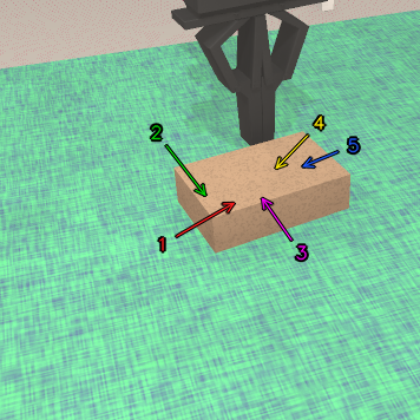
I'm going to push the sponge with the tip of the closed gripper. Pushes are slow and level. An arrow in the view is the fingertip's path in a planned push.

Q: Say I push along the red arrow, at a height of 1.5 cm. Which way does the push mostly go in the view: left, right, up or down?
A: right

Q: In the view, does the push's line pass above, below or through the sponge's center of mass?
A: Through it

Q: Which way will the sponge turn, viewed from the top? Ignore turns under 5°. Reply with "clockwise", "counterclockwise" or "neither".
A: neither
